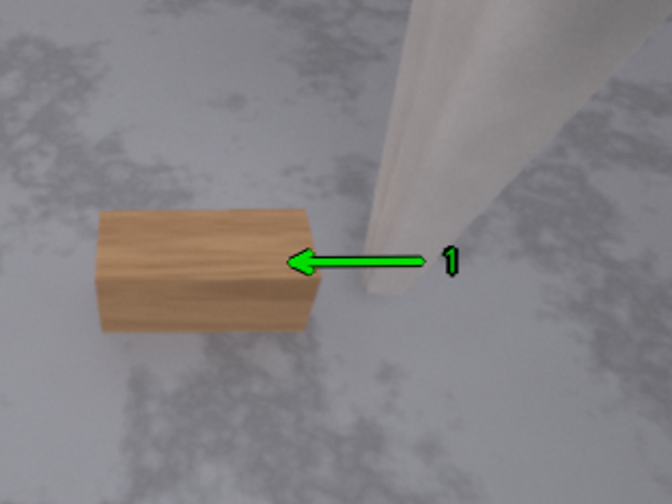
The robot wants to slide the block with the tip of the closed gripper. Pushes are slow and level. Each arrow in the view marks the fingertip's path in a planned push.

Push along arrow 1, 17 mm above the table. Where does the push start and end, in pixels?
From [420, 261] to [292, 262]

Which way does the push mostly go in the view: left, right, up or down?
left

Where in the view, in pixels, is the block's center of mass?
[202, 271]

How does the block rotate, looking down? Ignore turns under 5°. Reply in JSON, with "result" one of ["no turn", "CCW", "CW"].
{"result": "no turn"}
